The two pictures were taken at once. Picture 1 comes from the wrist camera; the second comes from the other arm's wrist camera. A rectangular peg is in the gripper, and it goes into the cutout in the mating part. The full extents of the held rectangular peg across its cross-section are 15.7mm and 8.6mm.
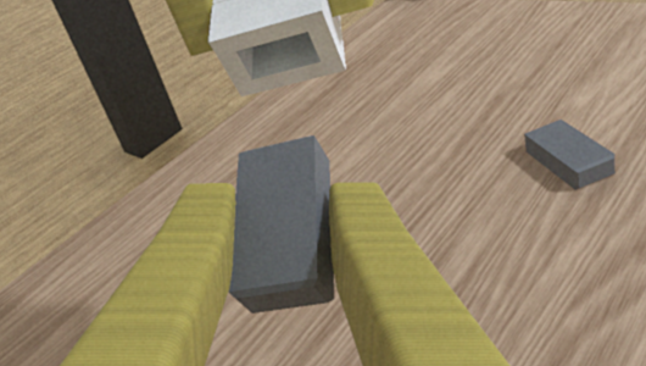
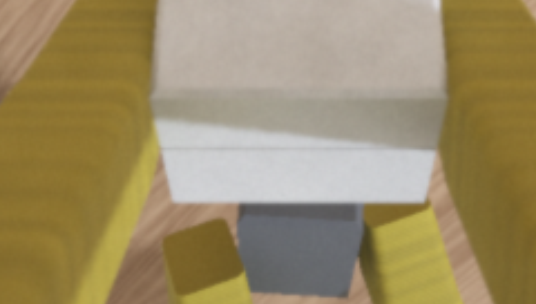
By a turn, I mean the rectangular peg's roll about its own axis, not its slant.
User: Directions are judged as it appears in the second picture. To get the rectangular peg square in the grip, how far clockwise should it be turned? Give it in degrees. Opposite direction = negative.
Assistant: -22
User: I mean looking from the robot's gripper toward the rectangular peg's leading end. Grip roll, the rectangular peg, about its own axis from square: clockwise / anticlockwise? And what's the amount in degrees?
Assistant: Anticlockwise, 22 degrees
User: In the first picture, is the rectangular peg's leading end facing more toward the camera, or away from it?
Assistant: Away
